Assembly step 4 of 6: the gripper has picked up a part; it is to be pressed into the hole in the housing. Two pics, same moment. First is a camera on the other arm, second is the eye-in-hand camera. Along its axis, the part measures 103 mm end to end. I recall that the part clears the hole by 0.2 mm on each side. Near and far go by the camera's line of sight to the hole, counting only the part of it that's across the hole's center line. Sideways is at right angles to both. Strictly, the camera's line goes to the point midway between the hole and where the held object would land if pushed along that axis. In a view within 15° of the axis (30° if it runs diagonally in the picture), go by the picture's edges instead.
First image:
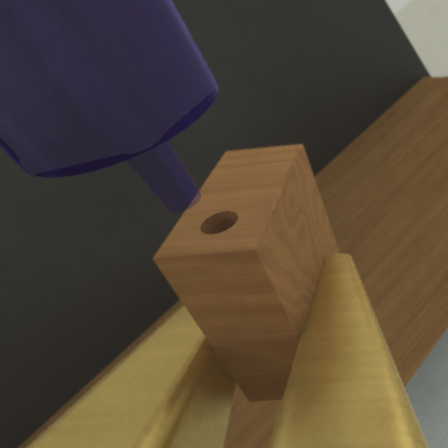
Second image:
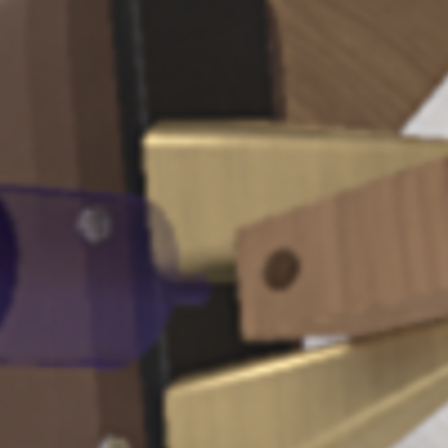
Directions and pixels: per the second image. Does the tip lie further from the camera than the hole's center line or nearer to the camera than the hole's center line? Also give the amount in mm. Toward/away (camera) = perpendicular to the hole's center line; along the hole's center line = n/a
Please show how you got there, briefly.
The second image: tip at [198, 289], hole at [280, 270]
The first image: tip at [185, 201], hole at [219, 222]
Let g be the gap along the axis, d the offset away from the second image's camera, and s the offset downward in the second image
s ≈ 2.3 mm
In the second image it looks 8.6 mm out along the axis: 0.63 g + 0.78 d - 0.01 s = 8.6
In the first image it looks 3.9 mm out along the axis: 0.85 g - 0.35 d - 0.4 s = 3.9
Solving: g = 7.7 mm, d = 4.9 mm
=> Further, 4.9 mm
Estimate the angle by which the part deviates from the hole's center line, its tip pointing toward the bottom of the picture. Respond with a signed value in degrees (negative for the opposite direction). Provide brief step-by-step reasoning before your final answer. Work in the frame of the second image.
Tip at [198, 289]
20 mm back along its center line: [59, 280]
If it were straight, that would be at [69, 288]
The difference has a component of 7.9 px toward the top of the picture
At about 9.19 px/mm, that's 7.9 / 9.19 = 0.9 mm
Its back end leans asin(0.9 / 20) = 3° that way, so its tip points toward the bottom of the picture
=> 3
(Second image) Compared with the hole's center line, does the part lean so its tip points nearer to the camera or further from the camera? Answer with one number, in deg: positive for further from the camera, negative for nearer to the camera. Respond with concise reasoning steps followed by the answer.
Tip at [198, 289]
20 mm back along its center line: [59, 280]
If it were straight, that would be at [69, 288]
The difference has a component of 11.7 px further from the camera
At about 6.33 px/mm, that's 11.7 / 6.33 = 1.8 mm
Its back end leans asin(1.8 / 20) = 5° that way, so its tip points nearer to the camera
=> -5
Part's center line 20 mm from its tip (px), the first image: [68, 42]
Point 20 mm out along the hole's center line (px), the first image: [148, 86]
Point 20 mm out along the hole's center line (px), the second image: [155, 267]
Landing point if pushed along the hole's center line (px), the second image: [243, 289]
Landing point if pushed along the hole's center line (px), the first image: [211, 247]
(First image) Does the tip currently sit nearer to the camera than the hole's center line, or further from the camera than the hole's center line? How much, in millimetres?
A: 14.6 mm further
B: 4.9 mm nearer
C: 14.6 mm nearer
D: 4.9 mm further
B
